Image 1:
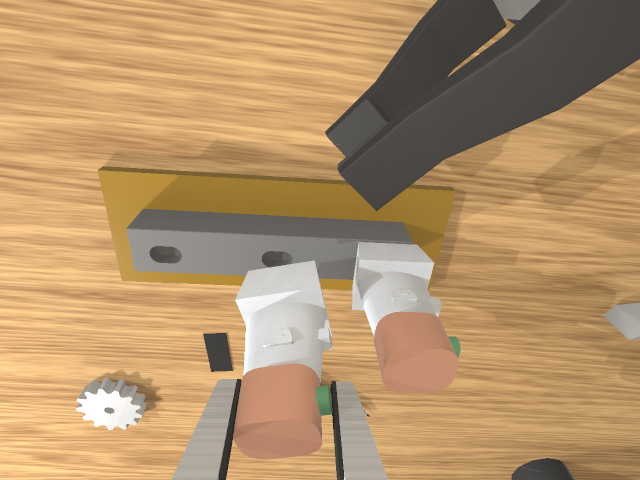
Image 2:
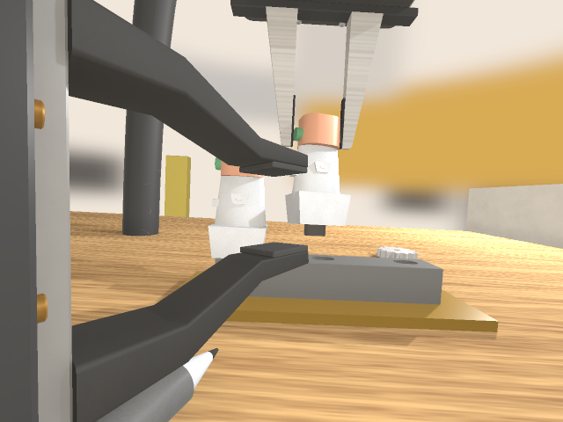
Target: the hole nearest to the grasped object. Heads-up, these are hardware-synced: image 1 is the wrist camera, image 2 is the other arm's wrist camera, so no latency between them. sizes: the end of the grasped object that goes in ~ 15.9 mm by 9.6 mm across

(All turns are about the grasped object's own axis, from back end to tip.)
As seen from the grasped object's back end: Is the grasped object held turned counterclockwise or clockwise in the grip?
Counterclockwise
